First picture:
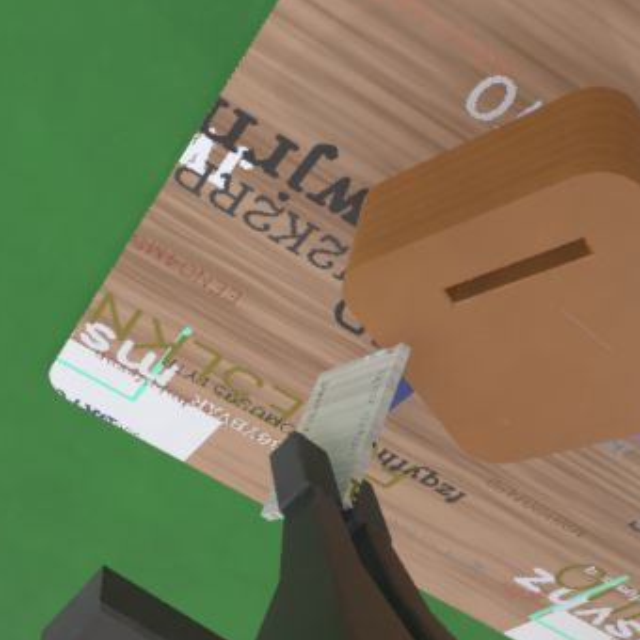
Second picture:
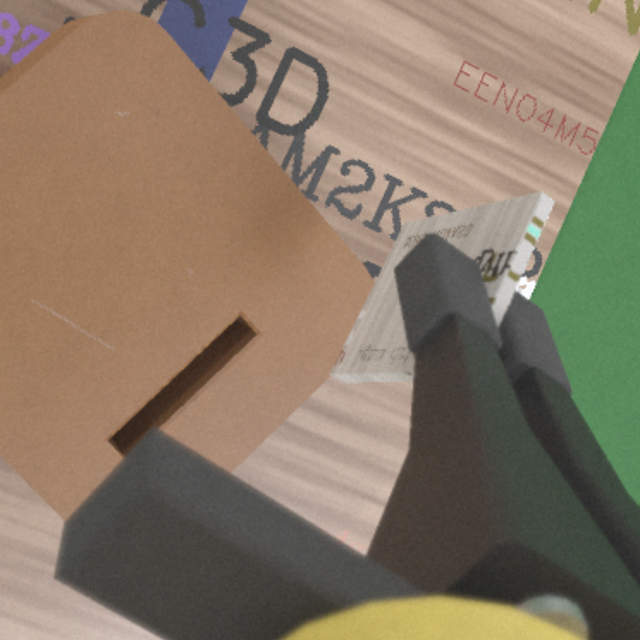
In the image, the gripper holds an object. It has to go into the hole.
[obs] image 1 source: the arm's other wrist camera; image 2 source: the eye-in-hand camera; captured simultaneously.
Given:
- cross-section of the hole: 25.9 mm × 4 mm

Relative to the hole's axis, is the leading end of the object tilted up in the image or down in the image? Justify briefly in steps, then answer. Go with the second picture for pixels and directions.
Leading end at (373, 301)
30 mm back along its center line: (500, 284)
If it were straight, that would be at (469, 345)
The difference has a component of 57.8 px up in the image
At about 8.63 px/mm, that's 57.8 / 8.63 = 6.7 mm
Its tail end leans asin(6.7 / 30) = 13° that way, so its leading end points down in the image
Answer: down
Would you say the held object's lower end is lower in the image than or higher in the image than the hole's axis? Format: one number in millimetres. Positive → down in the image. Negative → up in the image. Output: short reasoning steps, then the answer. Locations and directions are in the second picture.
Leading end at (373, 301), hole at (184, 387)
Gap along the axis ≈ 15.4 mm
Pushed straight in, it lands at (334, 283)
Its miss has a component of 95.3 px up in the image
Scale that way ≈ 6.81 px/mm
Offset = 95.3 / 6.81 = 14.0 mm
Answer: -14.0
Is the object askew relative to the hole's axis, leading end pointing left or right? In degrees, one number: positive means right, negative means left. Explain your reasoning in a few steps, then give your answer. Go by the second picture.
Leading end at (373, 301)
30 mm back along its center line: (500, 284)
If it were straight, that would be at (469, 345)
The difference has a component of 34.3 px right
At about 7.95 px/mm, that's 34.3 / 7.95 = 4.3 mm
Its tail end leans asin(4.3 / 30) = 8° that way, so its leading end points left
Answer: -8
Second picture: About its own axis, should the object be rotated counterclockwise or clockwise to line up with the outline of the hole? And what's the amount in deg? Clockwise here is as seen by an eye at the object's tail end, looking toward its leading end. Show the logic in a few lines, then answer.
Across its leading end, its midline runs from (335, 378) to (409, 227)
Matched to the hole, that would run from (318, 364) to (424, 241)
So it's rolled about 14° counterclockwise
Answer: clockwise, 14 degrees
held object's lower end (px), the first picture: (363, 361)
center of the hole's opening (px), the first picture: (514, 274)
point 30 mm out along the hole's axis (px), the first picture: (507, 396)
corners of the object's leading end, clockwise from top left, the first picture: (320, 372), (402, 341), (411, 348), (328, 378)
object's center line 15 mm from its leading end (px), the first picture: (336, 428)
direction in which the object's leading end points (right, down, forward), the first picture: [0.41, -0.81, 0.42]
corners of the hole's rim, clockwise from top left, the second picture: (108, 441), (241, 315), (258, 335), (126, 461)
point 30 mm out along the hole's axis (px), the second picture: (240, 445)
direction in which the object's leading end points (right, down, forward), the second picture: [-0.41, 0.17, 0.90]
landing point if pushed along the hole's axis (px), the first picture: (374, 305)
